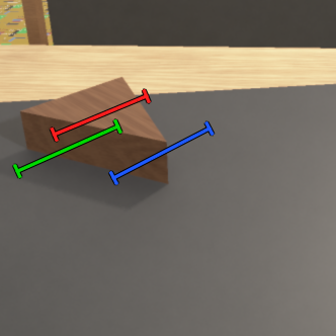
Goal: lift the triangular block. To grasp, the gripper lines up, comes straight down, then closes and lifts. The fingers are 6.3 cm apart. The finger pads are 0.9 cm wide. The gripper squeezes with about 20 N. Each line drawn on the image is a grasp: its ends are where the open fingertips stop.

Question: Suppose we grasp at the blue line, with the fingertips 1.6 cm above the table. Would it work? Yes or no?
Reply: Yes
